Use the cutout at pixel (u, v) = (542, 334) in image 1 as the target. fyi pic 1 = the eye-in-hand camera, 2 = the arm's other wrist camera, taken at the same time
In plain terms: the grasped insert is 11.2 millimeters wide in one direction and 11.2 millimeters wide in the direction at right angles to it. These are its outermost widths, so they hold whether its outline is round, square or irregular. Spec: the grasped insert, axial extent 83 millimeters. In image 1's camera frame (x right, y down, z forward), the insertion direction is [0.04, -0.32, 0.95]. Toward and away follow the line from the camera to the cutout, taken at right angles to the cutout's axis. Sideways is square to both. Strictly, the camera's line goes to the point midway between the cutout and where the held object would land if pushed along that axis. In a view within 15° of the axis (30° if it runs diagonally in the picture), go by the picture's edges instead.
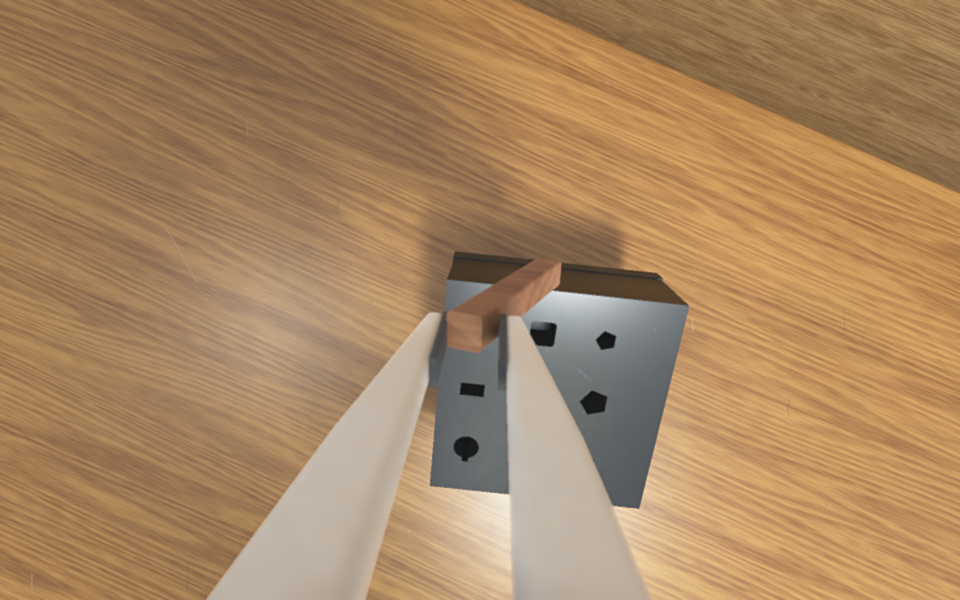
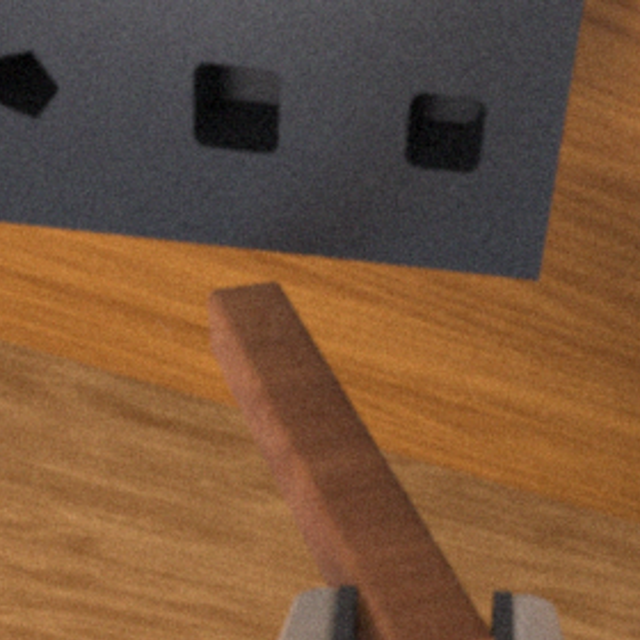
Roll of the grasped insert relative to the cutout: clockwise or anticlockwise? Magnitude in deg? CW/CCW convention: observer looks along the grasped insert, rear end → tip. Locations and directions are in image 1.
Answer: anticlockwise, 4 deg

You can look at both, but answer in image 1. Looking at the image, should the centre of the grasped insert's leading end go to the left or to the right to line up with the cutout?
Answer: left

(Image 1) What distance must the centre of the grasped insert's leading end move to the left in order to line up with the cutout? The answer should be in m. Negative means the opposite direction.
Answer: 0.009

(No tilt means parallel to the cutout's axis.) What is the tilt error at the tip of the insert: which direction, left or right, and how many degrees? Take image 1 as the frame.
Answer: Right, 20°

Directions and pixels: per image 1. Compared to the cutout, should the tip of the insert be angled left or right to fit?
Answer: Left.

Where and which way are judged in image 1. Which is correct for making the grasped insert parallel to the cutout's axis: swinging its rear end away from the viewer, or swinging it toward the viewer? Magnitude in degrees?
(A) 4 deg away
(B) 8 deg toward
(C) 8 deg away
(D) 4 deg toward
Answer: C

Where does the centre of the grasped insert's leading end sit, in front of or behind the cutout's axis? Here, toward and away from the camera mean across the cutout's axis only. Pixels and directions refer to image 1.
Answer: in front

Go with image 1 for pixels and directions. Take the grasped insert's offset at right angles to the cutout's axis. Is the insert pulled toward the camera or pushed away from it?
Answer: pulled
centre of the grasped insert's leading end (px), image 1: (547,271)
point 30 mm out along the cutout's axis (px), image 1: (548,362)
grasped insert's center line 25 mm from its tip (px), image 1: (528,285)
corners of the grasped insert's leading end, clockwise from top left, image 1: (536,257), (561,260), (559,286), (534,282)
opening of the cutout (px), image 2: (236,109)
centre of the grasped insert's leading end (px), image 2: (246,318)
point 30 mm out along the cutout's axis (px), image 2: (203,195)
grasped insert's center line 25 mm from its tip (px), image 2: (293,405)
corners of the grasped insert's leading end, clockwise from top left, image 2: (206,290), (281,280), (283,345), (212,356)
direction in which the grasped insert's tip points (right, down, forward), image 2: [-0.38, -0.60, 0.70]
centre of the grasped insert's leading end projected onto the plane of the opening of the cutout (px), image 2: (249,306)
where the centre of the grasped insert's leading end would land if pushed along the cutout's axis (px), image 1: (547,269)

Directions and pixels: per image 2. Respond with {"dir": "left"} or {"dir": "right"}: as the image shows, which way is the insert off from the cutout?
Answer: {"dir": "right"}

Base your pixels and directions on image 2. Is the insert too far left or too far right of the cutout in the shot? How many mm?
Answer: Right, 10 mm
